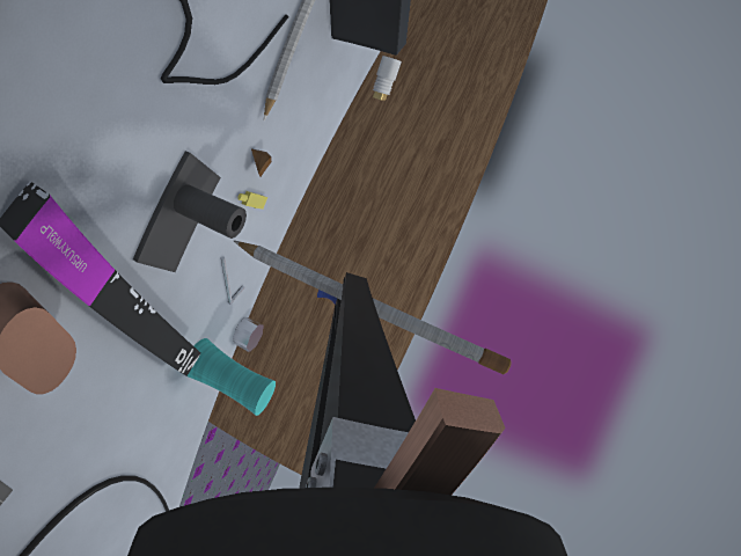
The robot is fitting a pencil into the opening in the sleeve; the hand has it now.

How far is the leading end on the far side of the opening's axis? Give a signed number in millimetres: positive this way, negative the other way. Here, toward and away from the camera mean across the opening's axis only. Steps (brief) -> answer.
Leading end at (233,240), opening at (236,223)
Gap along the axis ≈ 1.5 mm
Pushed straight in, it lands at (231,239)
Its miss has a component of 1.9 px farther from the camera
Scale that way ≈ 1.02 px/mm
Offset = 1.9 / 1.02 = 1.9 mm
Answer: 1.9
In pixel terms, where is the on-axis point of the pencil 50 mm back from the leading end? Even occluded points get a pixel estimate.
(325,284)
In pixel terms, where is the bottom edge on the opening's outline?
(233,231)
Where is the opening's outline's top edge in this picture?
(240,215)
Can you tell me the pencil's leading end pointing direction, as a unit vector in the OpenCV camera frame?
[-0.90, -0.41, 0.14]
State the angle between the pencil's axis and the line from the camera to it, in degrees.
61°
